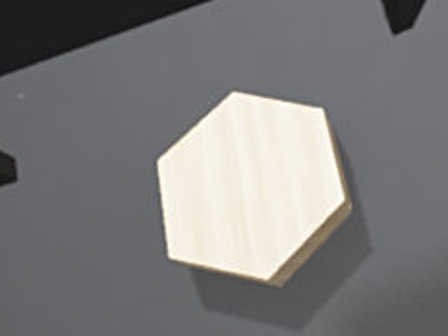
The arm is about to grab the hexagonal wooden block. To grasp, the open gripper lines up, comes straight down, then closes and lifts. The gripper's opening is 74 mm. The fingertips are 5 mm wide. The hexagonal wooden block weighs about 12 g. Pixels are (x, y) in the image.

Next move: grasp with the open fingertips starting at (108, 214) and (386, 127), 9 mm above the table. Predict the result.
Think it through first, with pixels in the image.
Way in: clear.
The fingers overlap it by 4 mm from their tips.
Width at the pads: 43 mm
Once gripped, the pads press on it head-on.
Weight: about 12 g
Center of mass: (256, 186), 4 mm horizontally from the middle of where it's gripped
The pads can hold that.
Answer: It's held firmly, and lifts cleanly.
